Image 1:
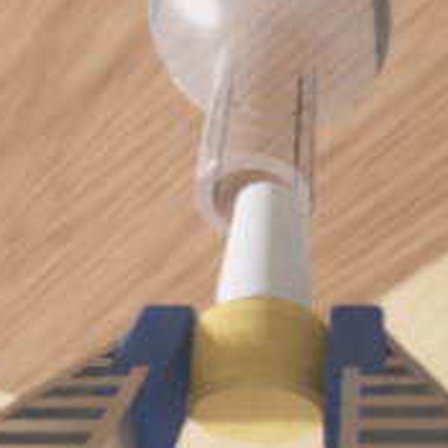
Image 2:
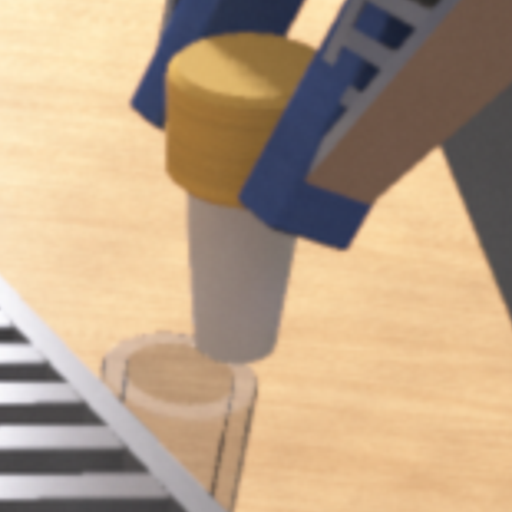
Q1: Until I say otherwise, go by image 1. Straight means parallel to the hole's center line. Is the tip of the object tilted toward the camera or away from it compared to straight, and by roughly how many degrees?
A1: Toward the camera, 6°
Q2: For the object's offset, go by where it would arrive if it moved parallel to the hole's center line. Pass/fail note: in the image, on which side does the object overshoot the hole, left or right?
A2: Right
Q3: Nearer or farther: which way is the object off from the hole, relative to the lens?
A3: Nearer
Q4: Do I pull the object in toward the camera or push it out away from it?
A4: Push it out away from the camera, 5.5 mm.
